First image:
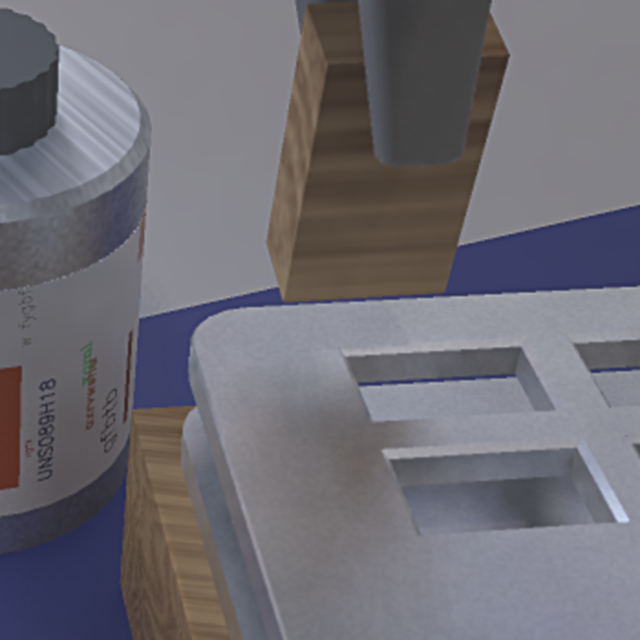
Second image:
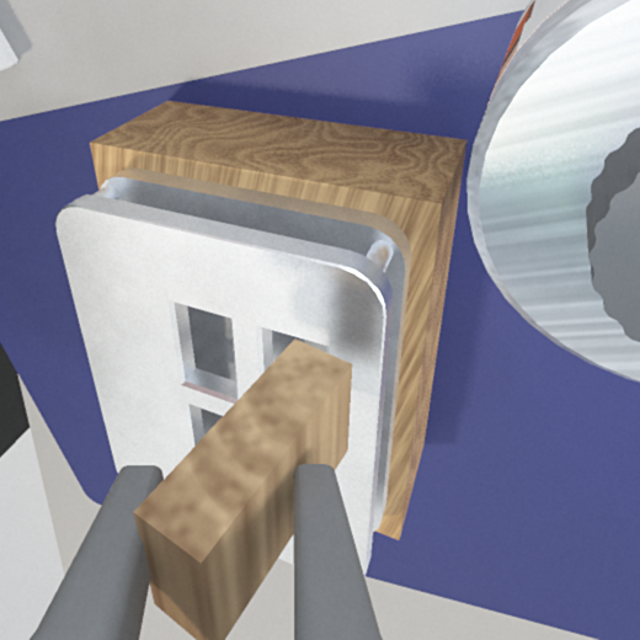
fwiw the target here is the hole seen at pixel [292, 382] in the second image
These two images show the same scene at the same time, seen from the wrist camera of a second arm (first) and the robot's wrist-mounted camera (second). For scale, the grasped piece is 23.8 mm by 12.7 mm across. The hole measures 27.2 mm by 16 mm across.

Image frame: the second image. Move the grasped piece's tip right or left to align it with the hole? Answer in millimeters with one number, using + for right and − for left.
-6.9
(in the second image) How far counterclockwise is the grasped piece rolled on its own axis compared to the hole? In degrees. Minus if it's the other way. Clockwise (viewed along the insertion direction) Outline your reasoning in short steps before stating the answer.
Across its tip, its midline runs from (295, 382) to (350, 409)
Matched to the hole, that would run from (295, 382) to (350, 409)
So it's rolled about 0°
Answer: 0
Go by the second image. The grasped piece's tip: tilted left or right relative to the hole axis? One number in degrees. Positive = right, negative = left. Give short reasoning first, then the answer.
Tip at (321, 395)
30 mm back along its center line: (228, 517)
If it were straight, that would be at (255, 533)
The difference has a component of 31.9 px left
At about 6.41 px/mm, that's 31.9 / 6.41 = 5.0 mm
Its tail end leans asin(5.0 / 30) = 10° that way, so its tip points right
Answer: 10
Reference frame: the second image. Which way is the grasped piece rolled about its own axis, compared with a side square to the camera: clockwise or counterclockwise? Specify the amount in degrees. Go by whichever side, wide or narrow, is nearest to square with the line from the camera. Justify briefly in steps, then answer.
Across its tip, its midline runs from (295, 382) to (350, 409)
Square to the camera, that would run from (297, 374) to (347, 417)
So it's rolled about 24° counterclockwise
Answer: 24° counterclockwise
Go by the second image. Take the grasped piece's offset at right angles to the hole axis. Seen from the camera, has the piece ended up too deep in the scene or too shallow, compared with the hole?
Too shallow
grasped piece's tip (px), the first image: (354, 267)
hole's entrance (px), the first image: (450, 377)
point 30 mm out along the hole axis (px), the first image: (486, 202)
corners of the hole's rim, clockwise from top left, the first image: (346, 350), (522, 340), (558, 406), (374, 417)
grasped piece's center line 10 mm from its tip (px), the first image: (365, 216)
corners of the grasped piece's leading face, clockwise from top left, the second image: (294, 338), (352, 364), (347, 450), (295, 423)
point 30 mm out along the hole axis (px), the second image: (232, 491)
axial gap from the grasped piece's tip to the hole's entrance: 12.3 mm
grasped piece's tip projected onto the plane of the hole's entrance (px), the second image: (341, 355)
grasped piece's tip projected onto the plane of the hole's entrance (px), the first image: (343, 335)
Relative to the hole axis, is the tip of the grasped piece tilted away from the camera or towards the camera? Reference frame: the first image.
away
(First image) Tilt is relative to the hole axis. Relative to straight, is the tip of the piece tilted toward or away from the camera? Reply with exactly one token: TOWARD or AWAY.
AWAY
